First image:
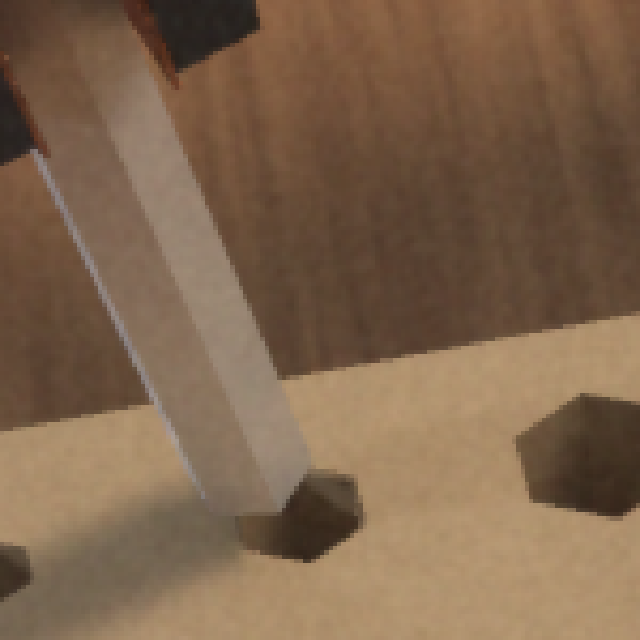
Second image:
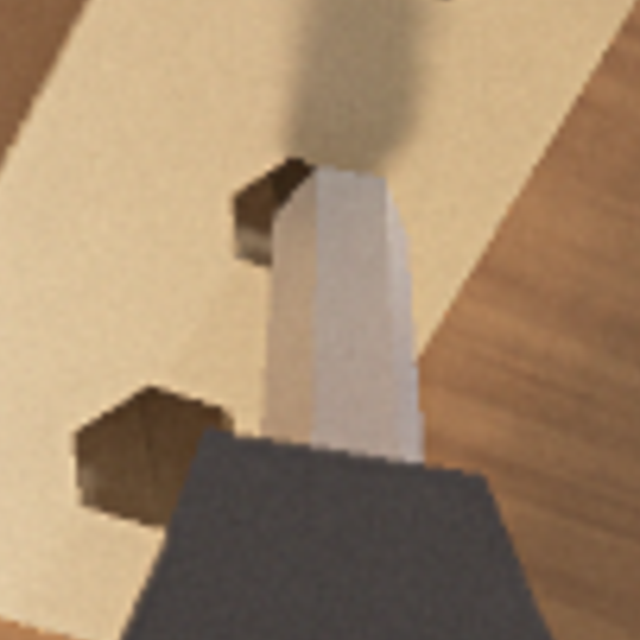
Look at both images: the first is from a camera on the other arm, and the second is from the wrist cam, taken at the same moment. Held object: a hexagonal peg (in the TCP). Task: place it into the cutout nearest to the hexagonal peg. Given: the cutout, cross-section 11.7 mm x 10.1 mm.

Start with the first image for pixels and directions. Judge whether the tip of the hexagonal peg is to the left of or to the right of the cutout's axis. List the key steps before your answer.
Tip at [250, 467], cutout at [299, 512]
Gap along the axis ≈ 4.9 mm
Pushed straight in, it lands at [258, 505]
Its miss has a component of 38.9 px to the left
Scale that way ≈ 11.51 px/mm
Offset = 38.9 / 11.51 = 3.4 mm
Final answer: left
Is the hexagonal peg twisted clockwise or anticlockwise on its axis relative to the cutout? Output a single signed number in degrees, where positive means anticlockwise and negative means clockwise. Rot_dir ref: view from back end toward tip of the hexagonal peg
17
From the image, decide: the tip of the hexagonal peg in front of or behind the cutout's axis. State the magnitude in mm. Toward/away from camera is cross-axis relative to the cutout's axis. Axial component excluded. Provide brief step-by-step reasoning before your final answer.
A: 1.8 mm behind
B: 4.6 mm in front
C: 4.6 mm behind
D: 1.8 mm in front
The first image: tip at [250, 467], cutout at [299, 512]
The second image: tip at [341, 225], cutout at [294, 218]
Let g be the gap along the axis, d the offset away from the first image's camera, and s the offset to the right in the first image
s ≈ -3.4 mm
In the first image it looks 4.7 mm out along the axis: 0.7 g + 0.72 d + 0.01 s = 4.7
In the second image it looks 3.6 mm across the axis (right is positive): 0.75 d - 0.67 s = 3.6
Solving: g = 4.9 mm, d = 1.8 mm
Final answer: A
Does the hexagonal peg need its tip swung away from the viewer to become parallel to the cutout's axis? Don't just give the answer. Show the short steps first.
Tip at [250, 467]
50 mm back along its center line: [109, 154]
If it were straight, that would be at [160, 17]
The difference has a component of 106.7 px toward the viewer
At about 8.38 px/mm, that's 106.7 / 8.38 = 12.7 mm
Its back end leans asin(12.7 / 50) = 15° that way, so its tip points away from the viewer
Final answer: no
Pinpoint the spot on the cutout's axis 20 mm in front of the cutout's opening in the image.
[268, 349]
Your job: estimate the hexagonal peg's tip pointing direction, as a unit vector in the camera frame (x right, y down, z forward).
[0.04, 0.43, 0.90]
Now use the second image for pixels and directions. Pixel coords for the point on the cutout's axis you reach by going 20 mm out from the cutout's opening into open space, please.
[335, 357]
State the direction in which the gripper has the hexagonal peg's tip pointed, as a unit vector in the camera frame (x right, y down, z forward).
[0.02, -0.25, 0.97]
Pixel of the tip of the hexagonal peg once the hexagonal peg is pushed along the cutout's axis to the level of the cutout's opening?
[331, 193]
